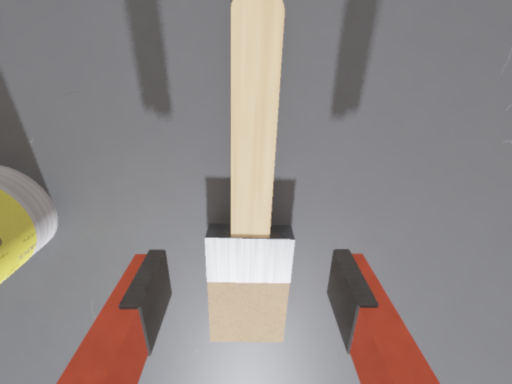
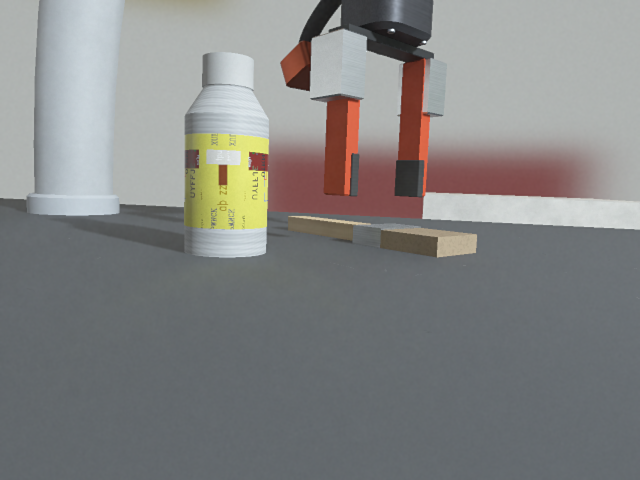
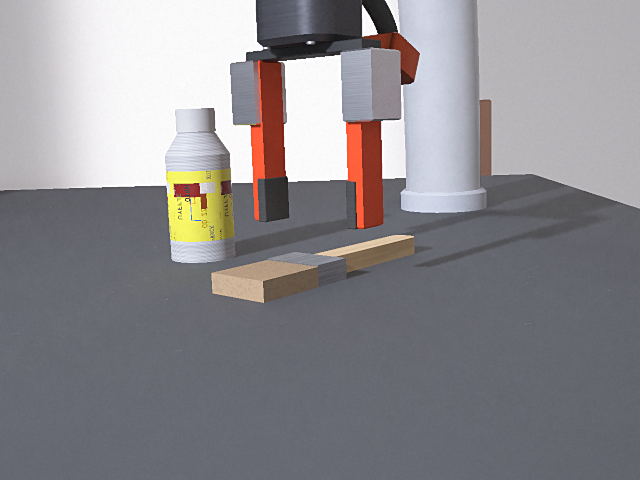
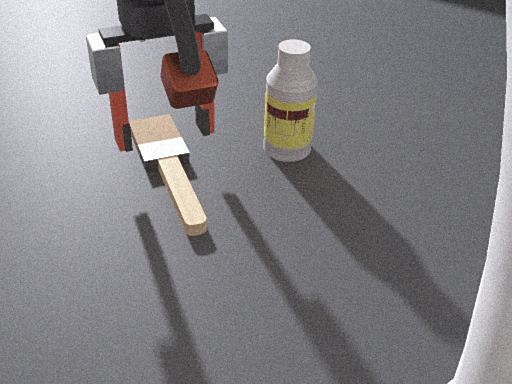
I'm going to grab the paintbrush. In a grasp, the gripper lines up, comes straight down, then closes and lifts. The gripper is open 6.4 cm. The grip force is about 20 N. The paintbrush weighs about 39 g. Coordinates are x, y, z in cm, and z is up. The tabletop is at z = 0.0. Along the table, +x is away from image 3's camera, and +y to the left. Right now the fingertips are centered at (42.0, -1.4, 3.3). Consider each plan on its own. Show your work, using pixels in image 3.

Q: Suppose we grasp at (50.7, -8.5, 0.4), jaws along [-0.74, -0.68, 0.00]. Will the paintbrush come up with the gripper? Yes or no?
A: Open fingertips: (382, 239) and (449, 248)
Their height above the table: 0.4 cm
Way in: clear.
Between the pads: nothing. They close 0.4 cm to the side of it.
Answer: No

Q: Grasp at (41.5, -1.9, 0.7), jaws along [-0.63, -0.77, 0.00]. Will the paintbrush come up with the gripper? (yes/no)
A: Open fingertips: (286, 261) and (367, 271)
Their height above the table: 0.7 cm
Way in: clear.
The fingers overlap it by 0.6 cm from their tips.
Width at the pads: 4.2 cm
Once gripped, the pads press on it head-on.
Weight: about 39 g
Center of mass: (318, 266), 0.1 cm horizontally from the middle of where it's gripped
The pads can hold that.
Answer: yes

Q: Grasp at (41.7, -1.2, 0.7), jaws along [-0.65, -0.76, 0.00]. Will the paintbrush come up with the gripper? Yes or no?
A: Open fingertips: (277, 261) and (355, 271)
Their height above the table: 0.7 cm
Way in: clear.
The fingers overlap it by 0.6 cm from their tips.
Width at the pads: 4.1 cm
Once gripped, the pads press on it head-on.
Weight: about 39 g
Center of mass: (318, 266), 0.3 cm horizontally from the middle of where it's gripped
The pads can hold that.
Answer: Yes

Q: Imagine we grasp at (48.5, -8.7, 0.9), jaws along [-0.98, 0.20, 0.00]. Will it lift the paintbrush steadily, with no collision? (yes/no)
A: Open fingertips: (417, 248) and (423, 234)
Their height above the table: 0.9 cm
Way in: clear.
The fingers overlap it by 0.3 cm from their tips.
They meet a corner or a slope.
That's too steep for friction to hold.
Answer: no

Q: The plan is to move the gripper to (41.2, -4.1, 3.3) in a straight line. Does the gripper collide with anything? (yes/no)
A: Path of the gripper's tip: (316, 223) to (361, 223)
Height above the table: 3.3 cm to 3.3 cm
Nothing is in the way.
Answer: no
